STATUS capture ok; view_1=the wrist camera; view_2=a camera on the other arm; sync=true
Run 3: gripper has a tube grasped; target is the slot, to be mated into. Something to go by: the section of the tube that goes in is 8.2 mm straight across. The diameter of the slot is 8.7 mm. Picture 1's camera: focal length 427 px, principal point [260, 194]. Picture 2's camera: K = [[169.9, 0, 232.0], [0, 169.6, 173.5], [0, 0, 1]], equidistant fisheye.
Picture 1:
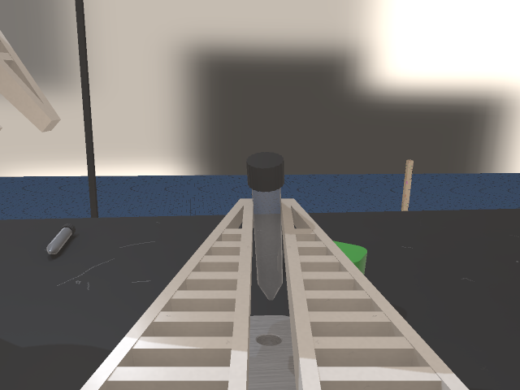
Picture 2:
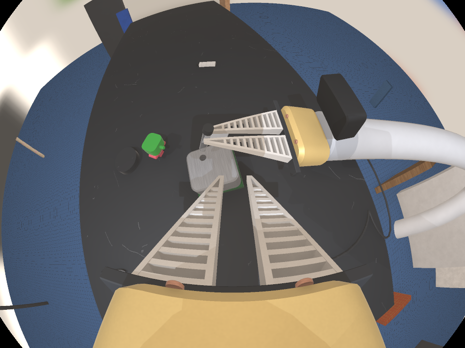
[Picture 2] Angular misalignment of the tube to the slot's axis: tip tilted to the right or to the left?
left

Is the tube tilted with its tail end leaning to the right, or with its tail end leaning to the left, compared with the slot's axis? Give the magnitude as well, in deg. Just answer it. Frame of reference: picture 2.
right, 24 deg

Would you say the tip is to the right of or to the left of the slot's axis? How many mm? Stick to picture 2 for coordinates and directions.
right, 4 mm

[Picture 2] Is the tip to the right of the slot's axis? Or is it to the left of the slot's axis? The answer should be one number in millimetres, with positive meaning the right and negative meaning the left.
4

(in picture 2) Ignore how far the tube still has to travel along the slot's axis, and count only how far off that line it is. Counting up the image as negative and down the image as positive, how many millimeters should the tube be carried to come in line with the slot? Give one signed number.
+1 mm

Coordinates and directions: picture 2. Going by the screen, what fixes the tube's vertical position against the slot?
Bring it lower
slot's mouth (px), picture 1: [269, 339]
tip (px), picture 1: [270, 298]
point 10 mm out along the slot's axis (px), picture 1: [269, 311]
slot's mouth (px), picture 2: [202, 157]
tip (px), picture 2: [202, 151]
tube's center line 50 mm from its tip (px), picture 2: [208, 128]
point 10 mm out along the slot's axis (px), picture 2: [200, 154]
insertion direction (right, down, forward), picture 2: [0.14, 0.31, 0.94]
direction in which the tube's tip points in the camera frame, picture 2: [-0.28, 0.31, 0.91]
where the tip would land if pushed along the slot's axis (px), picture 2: [206, 156]
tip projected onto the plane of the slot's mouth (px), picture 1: [270, 345]

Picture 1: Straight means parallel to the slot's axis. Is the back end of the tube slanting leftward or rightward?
It slants leftward.

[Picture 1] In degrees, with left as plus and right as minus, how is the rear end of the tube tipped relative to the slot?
+2°
